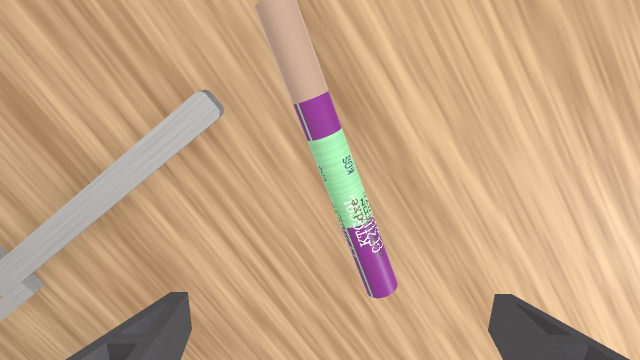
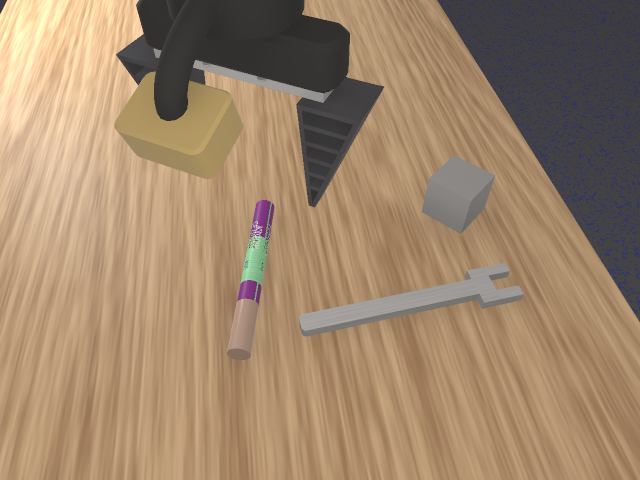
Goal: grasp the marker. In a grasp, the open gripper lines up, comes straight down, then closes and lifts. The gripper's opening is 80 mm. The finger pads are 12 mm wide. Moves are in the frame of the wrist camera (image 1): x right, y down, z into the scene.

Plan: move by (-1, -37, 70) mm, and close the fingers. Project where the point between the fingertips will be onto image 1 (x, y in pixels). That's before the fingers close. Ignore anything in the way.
(331, 176)

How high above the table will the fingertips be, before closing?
8 mm

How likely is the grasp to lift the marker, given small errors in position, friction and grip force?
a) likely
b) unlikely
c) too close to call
c

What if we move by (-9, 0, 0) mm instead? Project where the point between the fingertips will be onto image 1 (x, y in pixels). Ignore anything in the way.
(308, 311)

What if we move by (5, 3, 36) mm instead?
(350, 286)

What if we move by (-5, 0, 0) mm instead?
(323, 311)
